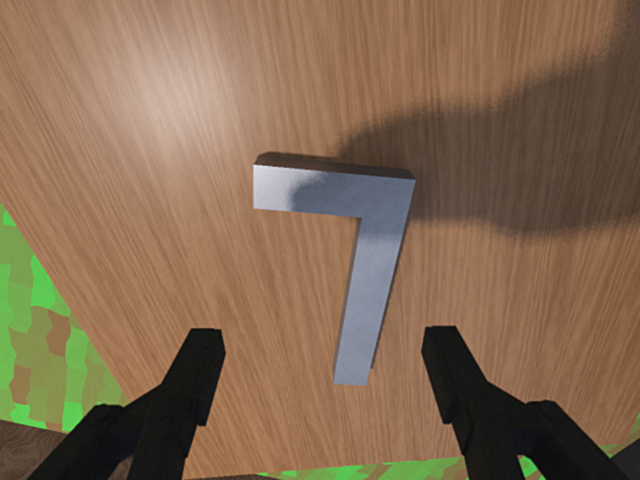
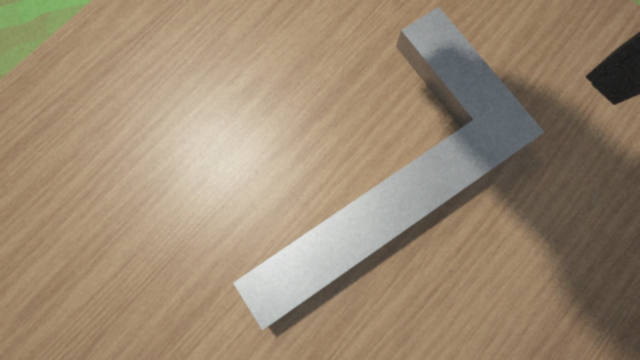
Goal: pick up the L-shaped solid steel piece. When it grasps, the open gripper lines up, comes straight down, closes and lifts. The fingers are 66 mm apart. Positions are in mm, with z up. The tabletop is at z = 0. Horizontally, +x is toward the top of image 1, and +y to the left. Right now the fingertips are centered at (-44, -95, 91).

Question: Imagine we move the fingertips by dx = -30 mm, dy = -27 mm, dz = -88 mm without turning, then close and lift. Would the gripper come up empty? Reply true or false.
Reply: false
